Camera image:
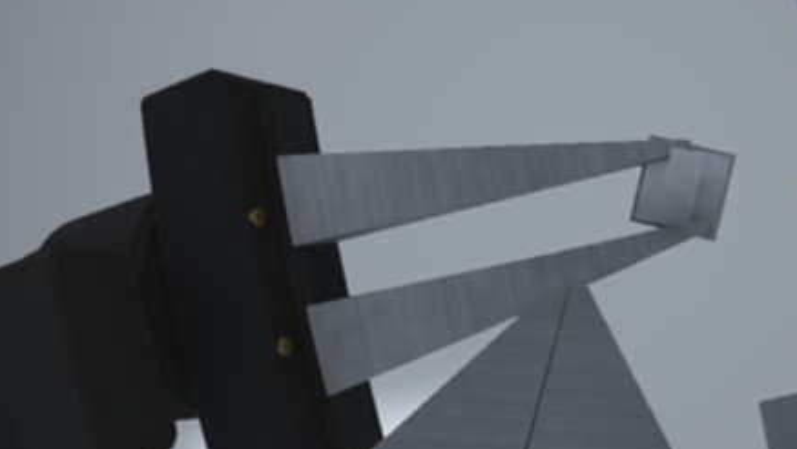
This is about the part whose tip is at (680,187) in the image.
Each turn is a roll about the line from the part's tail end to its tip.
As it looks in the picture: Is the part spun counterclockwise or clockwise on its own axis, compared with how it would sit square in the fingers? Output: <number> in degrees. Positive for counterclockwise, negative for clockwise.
-27
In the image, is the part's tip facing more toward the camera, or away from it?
toward
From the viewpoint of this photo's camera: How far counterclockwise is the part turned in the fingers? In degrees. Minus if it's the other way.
-27
